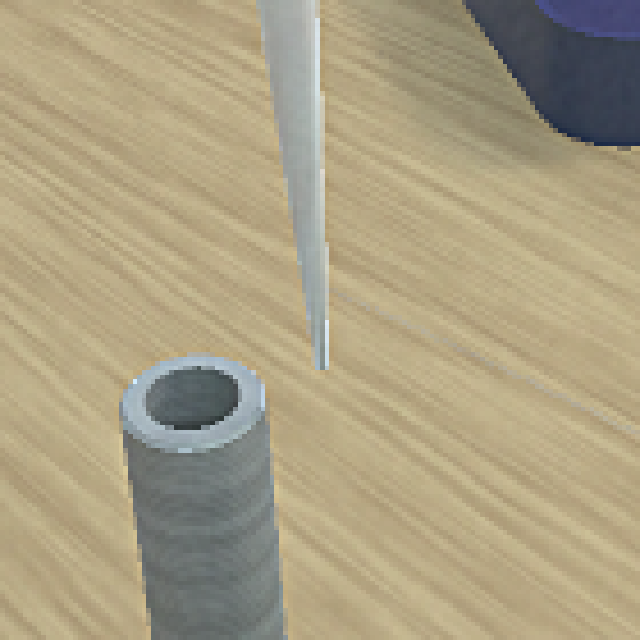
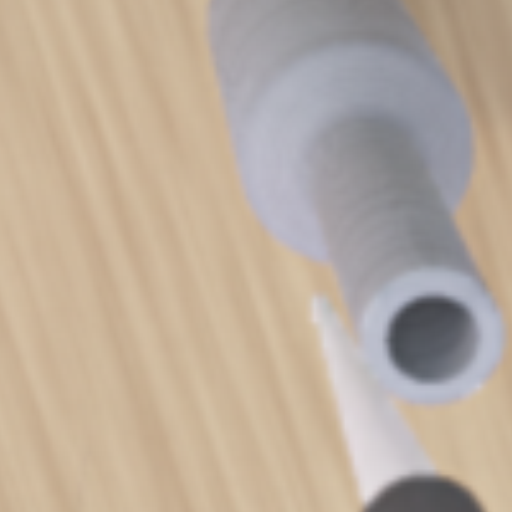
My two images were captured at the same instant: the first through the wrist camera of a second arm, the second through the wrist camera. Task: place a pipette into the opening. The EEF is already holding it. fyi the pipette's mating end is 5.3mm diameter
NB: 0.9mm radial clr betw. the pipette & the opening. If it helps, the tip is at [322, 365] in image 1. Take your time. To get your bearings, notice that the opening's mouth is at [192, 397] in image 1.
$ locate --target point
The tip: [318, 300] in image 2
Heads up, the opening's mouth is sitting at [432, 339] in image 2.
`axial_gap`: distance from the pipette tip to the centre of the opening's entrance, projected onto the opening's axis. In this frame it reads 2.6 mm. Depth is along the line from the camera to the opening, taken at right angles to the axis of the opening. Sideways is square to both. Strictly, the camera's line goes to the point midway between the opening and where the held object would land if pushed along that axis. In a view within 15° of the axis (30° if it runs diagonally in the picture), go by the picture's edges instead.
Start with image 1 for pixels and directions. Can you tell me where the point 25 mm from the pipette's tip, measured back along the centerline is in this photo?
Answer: [293, 70]
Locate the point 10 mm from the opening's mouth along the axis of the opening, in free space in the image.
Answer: [179, 287]
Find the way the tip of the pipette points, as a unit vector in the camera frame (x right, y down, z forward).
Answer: [0.09, 0.85, 0.52]
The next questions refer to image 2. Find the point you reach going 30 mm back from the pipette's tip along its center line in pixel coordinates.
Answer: [380, 442]
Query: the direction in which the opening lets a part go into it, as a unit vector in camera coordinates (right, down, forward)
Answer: [0.01, -0.24, 0.97]
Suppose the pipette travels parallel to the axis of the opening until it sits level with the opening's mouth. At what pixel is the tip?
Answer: [315, 289]
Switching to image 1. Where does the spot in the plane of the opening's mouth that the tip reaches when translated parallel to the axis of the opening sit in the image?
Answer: [323, 393]
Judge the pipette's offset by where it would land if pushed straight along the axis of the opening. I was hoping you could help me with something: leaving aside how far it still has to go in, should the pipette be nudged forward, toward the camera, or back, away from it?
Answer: back
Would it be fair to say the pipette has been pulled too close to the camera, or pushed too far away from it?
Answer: pulled
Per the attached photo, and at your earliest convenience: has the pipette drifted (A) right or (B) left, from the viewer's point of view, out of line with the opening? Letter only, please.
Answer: A
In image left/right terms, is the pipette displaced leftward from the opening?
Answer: No
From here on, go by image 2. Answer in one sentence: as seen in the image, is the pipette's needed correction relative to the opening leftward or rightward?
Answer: Its needed correction is rightward.
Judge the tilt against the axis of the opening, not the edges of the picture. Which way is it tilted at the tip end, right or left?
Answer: left
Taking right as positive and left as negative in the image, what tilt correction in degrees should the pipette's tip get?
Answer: 2°
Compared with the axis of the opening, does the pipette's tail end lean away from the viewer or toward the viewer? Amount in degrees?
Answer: Toward, 1°
